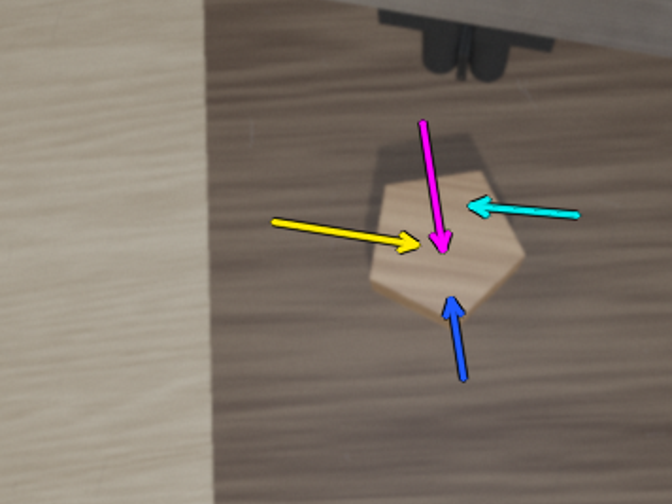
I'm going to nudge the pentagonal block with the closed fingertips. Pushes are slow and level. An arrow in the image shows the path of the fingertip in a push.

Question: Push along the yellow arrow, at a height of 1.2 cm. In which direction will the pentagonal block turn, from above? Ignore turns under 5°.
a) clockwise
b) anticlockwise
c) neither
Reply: c
